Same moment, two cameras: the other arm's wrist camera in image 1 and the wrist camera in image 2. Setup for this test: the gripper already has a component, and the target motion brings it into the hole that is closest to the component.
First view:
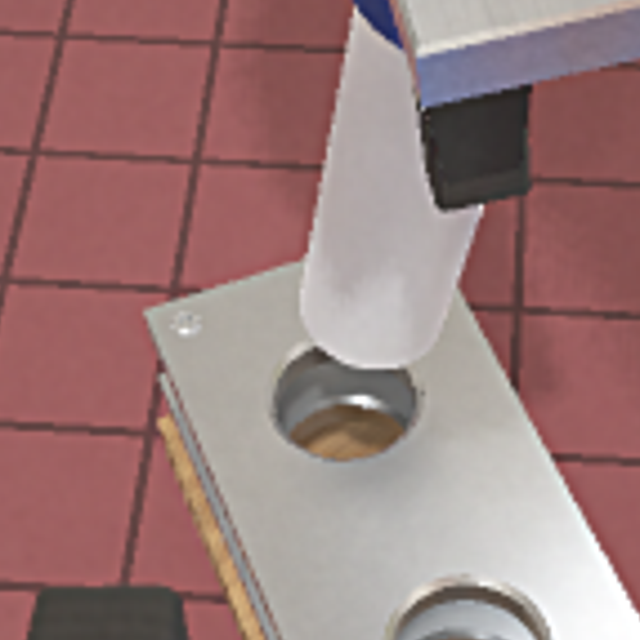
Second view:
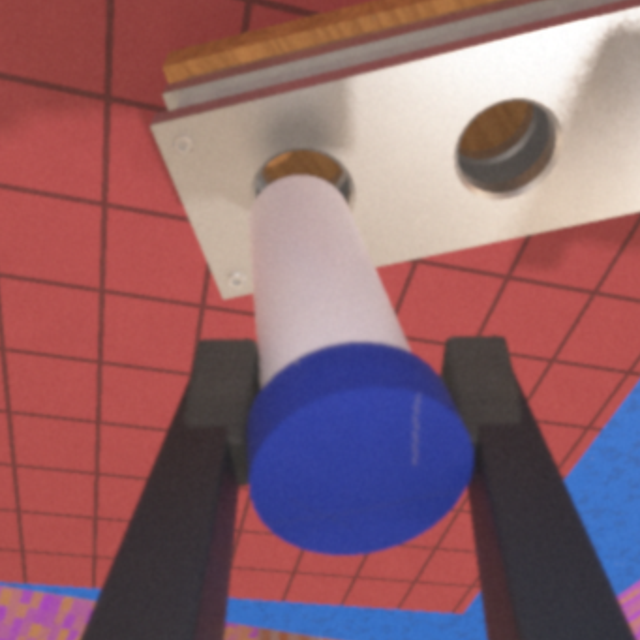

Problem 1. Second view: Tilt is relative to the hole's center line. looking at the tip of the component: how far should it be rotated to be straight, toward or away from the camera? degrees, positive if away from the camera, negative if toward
-8.5°

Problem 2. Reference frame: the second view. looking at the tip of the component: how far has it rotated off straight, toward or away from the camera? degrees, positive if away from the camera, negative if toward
+8.5°

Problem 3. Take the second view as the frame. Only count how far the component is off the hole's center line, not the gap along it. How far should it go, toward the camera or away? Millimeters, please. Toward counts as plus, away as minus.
-5 mm

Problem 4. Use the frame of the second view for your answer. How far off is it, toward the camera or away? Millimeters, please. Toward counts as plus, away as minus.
+5 mm

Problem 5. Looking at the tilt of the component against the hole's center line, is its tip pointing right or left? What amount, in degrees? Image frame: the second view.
Left, 5.0 degrees

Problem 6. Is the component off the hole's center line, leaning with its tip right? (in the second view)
No

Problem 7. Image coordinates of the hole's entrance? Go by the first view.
(344, 394)

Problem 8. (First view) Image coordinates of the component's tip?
(370, 311)

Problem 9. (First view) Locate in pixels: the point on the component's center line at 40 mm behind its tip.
(417, 134)

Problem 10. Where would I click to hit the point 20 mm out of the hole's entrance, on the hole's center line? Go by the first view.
(341, 317)

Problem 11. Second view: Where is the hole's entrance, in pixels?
(303, 197)

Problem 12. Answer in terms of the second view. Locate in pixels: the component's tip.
(299, 223)

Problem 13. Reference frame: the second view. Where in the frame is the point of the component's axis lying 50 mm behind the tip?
(332, 356)

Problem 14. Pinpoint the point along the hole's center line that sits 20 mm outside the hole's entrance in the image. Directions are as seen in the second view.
(304, 243)

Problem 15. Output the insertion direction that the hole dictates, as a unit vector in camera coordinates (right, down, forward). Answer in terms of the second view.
[-0.05, -0.65, 0.76]

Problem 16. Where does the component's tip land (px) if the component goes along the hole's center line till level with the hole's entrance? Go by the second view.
(298, 180)

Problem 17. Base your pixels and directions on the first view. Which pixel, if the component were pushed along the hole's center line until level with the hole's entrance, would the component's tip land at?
(372, 385)

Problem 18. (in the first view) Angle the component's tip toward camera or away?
toward
